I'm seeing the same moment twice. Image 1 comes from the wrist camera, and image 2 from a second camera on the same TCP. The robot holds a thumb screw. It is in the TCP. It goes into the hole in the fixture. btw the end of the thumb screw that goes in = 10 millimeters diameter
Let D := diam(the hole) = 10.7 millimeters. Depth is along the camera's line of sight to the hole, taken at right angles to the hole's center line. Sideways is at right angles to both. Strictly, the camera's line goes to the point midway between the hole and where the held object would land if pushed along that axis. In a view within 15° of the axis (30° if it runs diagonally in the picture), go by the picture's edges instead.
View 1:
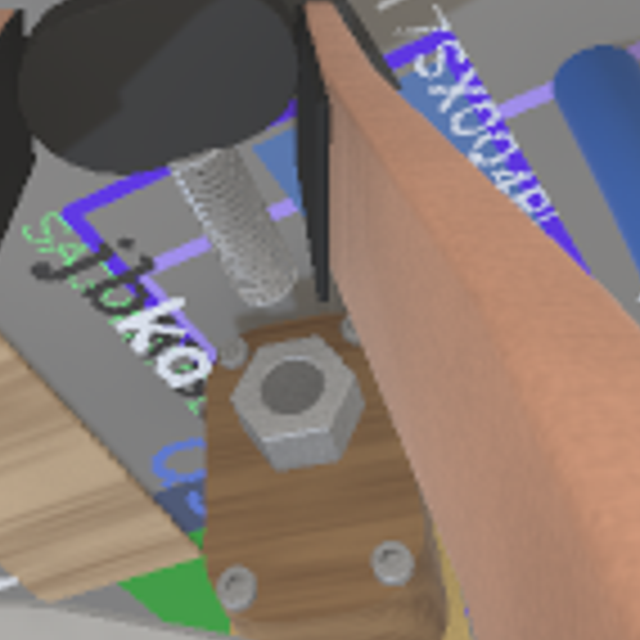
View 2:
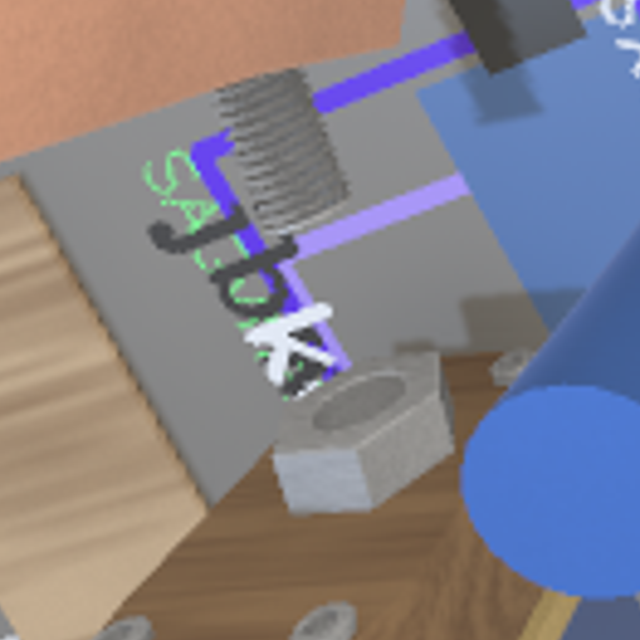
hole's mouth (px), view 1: [291, 384]
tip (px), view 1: [267, 281]
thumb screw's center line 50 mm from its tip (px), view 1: [130, 18]
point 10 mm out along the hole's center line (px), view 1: [276, 345]
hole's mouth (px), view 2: [359, 399]
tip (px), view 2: [309, 214]
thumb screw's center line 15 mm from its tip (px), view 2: [264, 99]
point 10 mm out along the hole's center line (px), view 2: [338, 330]
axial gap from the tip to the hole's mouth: 27.4 mm
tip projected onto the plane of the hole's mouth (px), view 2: [368, 410]
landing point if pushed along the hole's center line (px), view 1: [309, 394]
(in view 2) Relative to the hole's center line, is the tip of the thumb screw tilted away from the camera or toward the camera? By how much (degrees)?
toward, 5°
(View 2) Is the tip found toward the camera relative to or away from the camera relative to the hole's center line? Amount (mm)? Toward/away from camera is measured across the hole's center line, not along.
toward, 3.7 mm
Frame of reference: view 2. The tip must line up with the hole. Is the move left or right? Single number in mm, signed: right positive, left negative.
-0.6
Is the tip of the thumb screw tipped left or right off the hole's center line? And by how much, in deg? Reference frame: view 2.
right, 4°
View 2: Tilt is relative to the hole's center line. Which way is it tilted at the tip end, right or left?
right
